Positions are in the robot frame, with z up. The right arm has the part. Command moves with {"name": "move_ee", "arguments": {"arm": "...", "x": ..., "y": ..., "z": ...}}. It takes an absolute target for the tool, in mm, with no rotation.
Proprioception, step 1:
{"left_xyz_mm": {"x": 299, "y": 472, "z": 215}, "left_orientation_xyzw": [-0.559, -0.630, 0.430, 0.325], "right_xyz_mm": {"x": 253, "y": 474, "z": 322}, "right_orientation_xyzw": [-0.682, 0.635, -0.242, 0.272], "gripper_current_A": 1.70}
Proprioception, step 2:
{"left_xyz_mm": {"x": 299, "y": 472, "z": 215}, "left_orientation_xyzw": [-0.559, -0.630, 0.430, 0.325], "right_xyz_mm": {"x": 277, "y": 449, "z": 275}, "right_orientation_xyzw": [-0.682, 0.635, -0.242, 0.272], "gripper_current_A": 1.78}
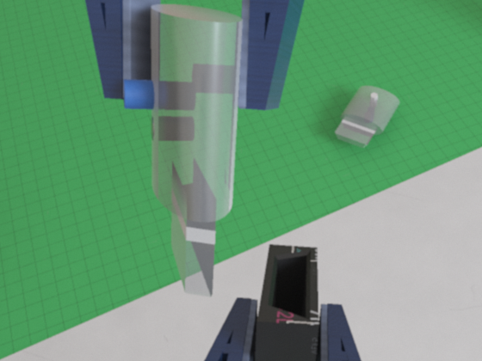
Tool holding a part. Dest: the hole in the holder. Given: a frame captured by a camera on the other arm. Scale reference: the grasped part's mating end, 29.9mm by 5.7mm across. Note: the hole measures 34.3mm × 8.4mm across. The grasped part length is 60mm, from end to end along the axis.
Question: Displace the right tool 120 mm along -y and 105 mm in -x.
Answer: {"name": "move_ee", "arguments": {"arm": "right", "x": 172, "y": 329, "z": 275}}
